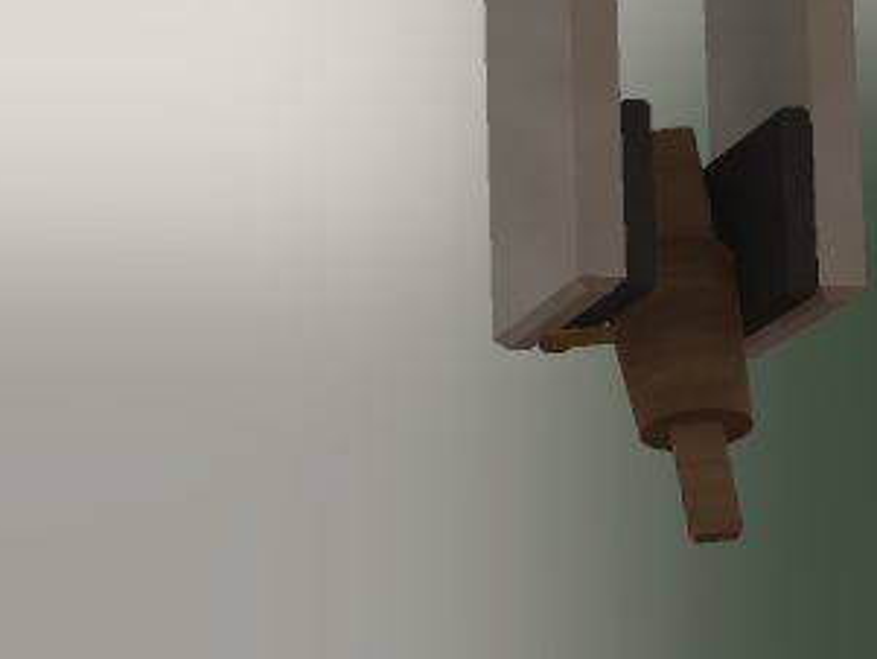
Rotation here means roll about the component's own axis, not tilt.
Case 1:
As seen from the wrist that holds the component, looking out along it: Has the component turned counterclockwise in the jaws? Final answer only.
No

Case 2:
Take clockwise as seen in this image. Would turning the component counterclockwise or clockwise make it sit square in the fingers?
Clockwise

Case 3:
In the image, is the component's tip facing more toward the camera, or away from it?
Toward
